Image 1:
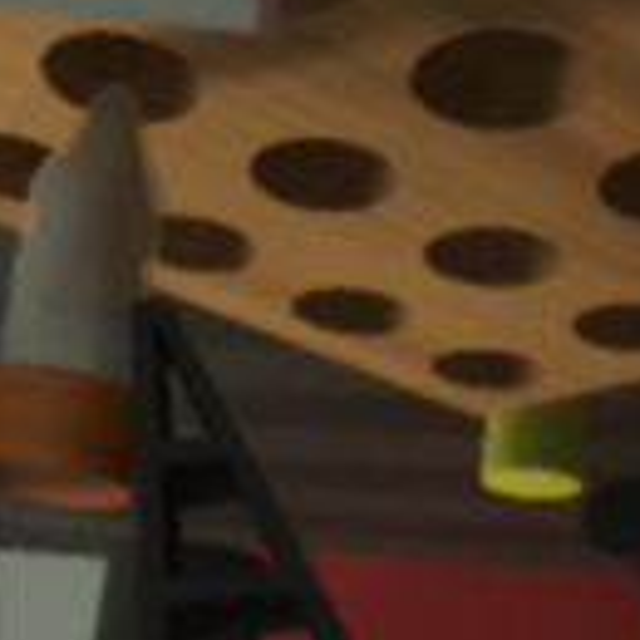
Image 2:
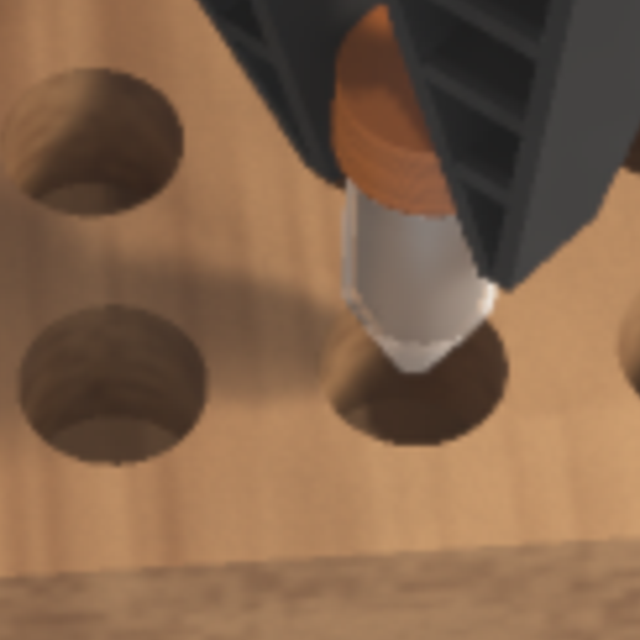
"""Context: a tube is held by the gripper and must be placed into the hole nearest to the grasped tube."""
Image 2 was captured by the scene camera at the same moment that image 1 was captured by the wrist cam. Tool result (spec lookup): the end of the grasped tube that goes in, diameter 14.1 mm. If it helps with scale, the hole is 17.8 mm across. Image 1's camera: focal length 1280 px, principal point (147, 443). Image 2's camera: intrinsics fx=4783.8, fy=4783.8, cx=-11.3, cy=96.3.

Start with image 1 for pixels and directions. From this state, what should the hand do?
It's lined up and straight, so push it straight in.
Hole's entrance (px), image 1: (121, 80)
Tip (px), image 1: (119, 91)
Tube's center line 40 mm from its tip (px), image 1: (52, 444)
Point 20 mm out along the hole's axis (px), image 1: (88, 248)
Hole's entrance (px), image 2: (412, 366)
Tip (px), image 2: (413, 357)
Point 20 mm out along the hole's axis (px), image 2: (422, 243)
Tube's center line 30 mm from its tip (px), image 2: (427, 168)
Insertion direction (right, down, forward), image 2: [0.03, 0.59, 0.80]
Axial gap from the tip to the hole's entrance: 0.001 m
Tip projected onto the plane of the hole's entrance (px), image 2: (412, 366)
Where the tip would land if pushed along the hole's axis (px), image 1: (121, 80)
